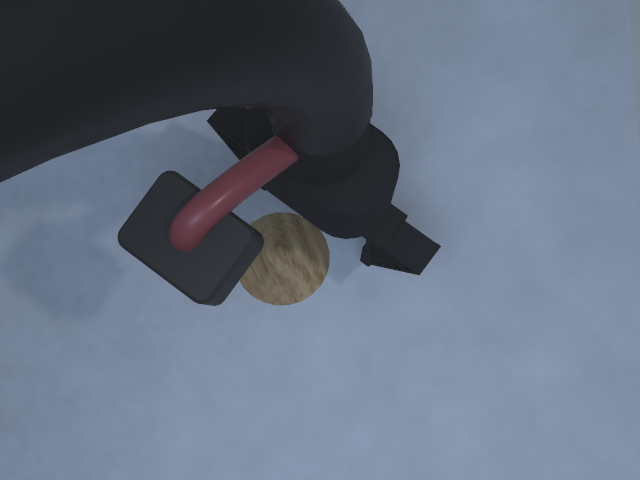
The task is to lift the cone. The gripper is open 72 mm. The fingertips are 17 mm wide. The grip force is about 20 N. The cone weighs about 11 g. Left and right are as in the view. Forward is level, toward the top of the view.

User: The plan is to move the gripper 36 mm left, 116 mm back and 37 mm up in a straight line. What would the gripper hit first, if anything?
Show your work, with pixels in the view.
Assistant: Path of the gripper's tip: [321, 213] to [252, 406]
Height above the table: 10 mm to 47 mm
Nothing is in the way.
Answer: Nothing
